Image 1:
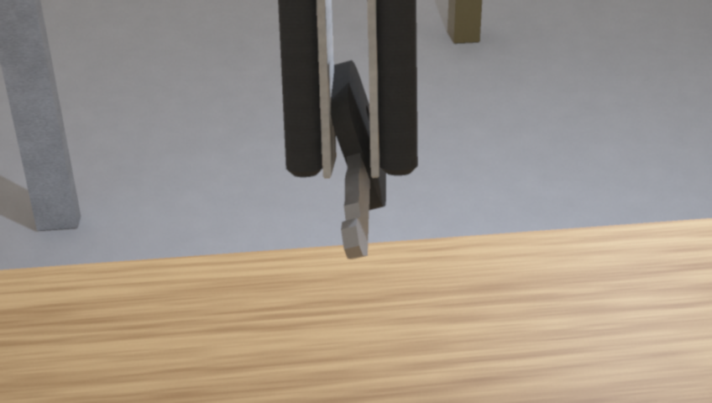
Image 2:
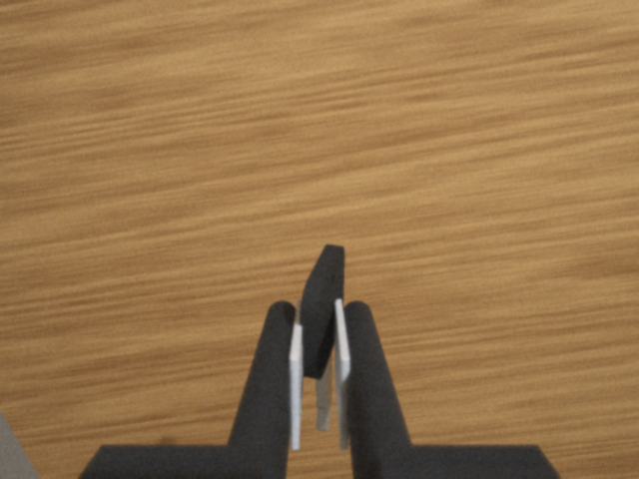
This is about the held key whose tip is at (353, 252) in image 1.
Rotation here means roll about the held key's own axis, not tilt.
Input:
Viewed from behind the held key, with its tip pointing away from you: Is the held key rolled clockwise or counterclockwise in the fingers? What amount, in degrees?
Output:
Clockwise, 15°
